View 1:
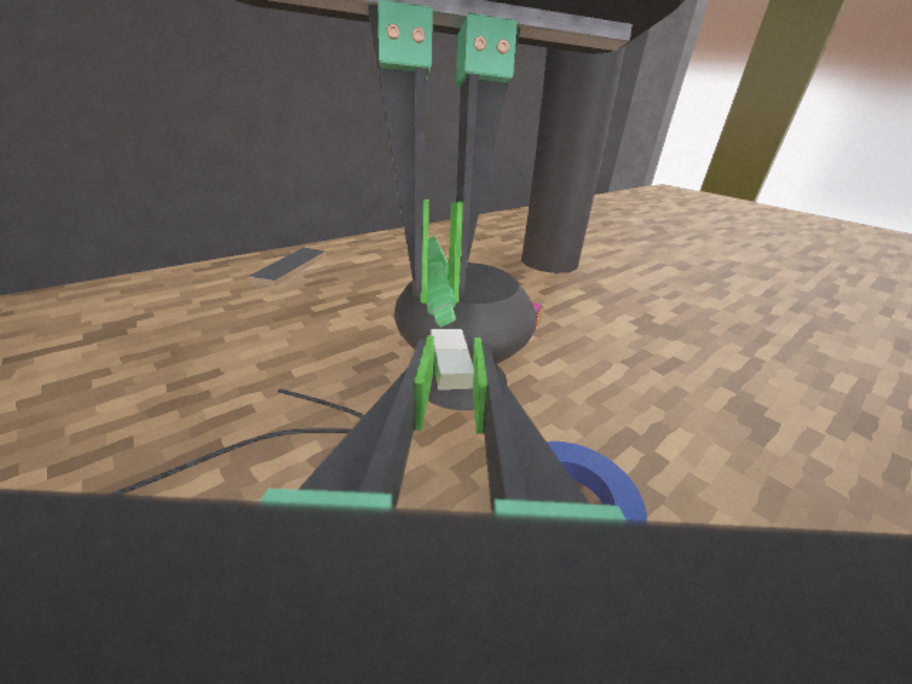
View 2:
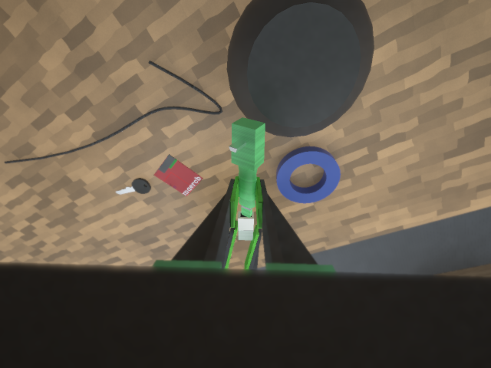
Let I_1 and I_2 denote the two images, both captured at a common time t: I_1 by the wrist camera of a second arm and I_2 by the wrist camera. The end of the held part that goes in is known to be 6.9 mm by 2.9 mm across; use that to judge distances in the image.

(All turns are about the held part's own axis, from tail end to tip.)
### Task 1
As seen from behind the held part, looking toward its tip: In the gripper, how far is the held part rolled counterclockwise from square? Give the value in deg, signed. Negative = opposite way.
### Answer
-31
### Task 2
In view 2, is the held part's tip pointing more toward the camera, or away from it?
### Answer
Away
